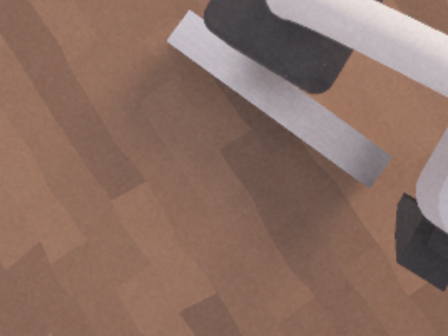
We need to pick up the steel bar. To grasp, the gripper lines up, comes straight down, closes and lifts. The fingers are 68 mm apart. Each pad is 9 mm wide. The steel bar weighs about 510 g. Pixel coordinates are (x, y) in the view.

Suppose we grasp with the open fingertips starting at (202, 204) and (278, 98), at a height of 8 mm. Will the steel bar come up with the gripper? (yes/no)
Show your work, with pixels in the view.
Way in: a finger hits the steel bar at (288, 101).
Answer: no
